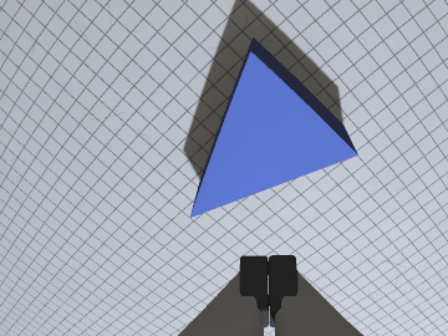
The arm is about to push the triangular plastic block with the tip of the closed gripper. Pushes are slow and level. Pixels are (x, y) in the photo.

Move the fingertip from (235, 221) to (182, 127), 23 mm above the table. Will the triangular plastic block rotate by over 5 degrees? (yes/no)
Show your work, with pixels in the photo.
In the photo, it goes mostly up.
The center of mass is at (264, 130).
The push's line passes left of the center of mass.
Pushing up, left of the center of mass, turns it clockwise.
Answer: yes
